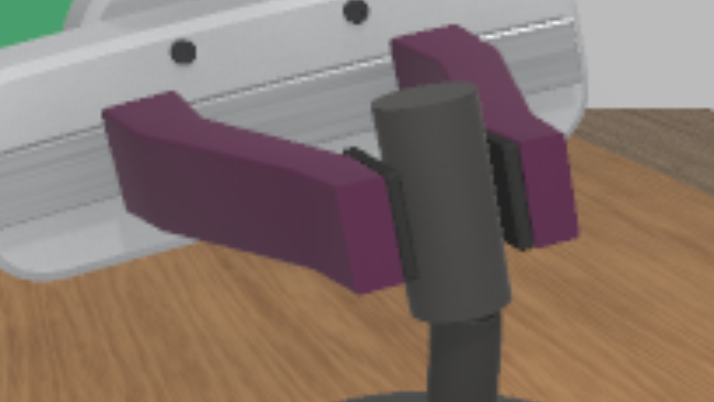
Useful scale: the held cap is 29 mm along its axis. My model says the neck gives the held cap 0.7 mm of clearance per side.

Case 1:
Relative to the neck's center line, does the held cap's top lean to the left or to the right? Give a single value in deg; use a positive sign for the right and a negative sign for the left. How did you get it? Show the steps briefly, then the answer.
Lower end at [461, 305]
20 mm back along its center line: [436, 163]
If it were straight, that would be at [466, 160]
The difference has a component of 30.0 px to the left
At about 7.62 px/mm, that's 30.0 / 7.62 = 3.9 mm
Its top leans asin(3.9 / 20) = 11° that way, so its lower end points to the right
So: -11
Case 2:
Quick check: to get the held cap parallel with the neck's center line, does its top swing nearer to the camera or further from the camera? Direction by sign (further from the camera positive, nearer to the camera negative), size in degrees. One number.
3
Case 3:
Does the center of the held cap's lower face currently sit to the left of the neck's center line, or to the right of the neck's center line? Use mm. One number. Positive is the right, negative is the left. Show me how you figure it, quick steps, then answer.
Lower end at [461, 305], neck at [466, 311]
Gap along the axis ≈ 1.5 mm
Pushed straight on, it lands at [460, 315]
Its miss has a component of 5.9 px to the left
Scale that way ≈ 7.3 px/mm
Offset = 5.9 / 7.3 = 0.8 mm
So: -0.8
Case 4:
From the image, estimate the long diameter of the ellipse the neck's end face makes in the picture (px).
73 px
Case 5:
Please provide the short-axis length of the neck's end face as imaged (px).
21 px
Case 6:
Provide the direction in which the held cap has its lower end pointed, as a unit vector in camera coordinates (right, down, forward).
[0.23, 0.88, 0.42]
